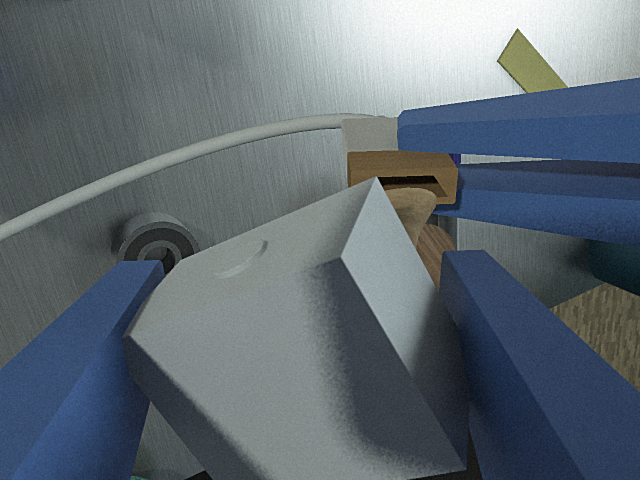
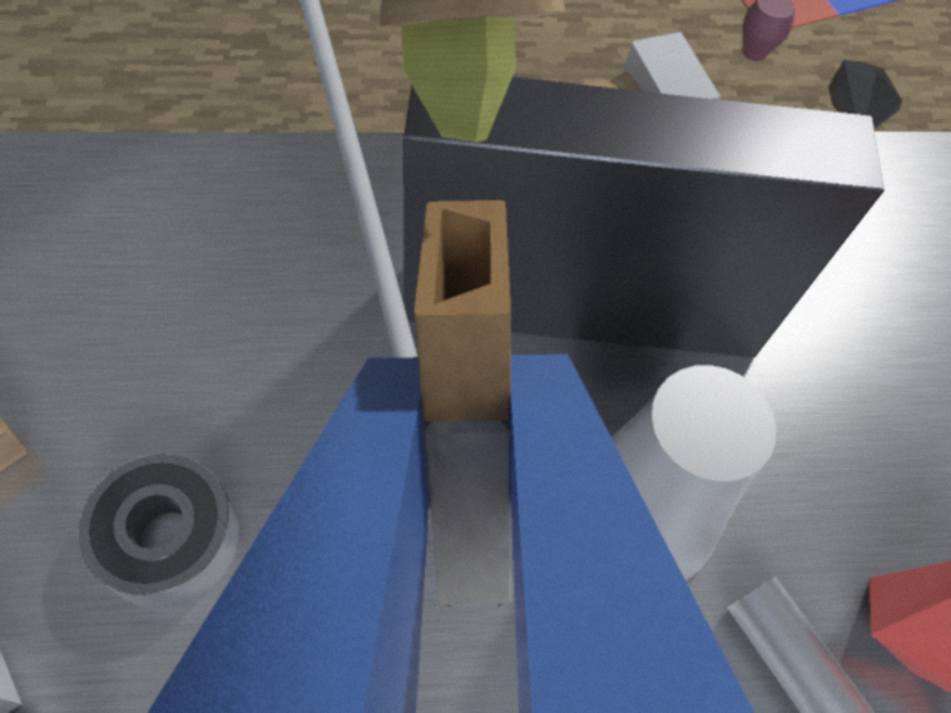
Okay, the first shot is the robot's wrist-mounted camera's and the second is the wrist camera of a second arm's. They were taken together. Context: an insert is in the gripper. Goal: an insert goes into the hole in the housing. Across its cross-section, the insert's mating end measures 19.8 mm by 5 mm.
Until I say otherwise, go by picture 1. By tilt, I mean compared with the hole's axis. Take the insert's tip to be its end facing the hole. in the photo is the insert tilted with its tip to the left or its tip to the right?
right

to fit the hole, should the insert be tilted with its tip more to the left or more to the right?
left

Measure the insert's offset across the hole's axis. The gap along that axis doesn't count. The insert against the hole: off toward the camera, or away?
toward the camera

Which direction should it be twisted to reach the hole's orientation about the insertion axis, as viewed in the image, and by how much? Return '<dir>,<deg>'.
clockwise,28

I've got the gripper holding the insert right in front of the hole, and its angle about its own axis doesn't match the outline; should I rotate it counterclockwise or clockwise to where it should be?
Rotate it 28° clockwise.
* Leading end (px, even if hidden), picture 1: (366, 202)
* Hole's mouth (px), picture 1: (403, 187)
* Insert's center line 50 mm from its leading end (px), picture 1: (302, 350)
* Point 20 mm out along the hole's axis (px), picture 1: (418, 226)
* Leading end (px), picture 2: (466, 138)
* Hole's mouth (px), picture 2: (464, 251)
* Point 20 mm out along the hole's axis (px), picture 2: (457, 55)
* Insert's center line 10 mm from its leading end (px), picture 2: (462, 39)
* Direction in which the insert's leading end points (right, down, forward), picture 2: [0.04, 0.94, 0.34]
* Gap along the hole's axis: 8.6 mm
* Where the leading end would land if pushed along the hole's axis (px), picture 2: (468, 211)
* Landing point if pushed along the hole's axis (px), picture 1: (363, 187)
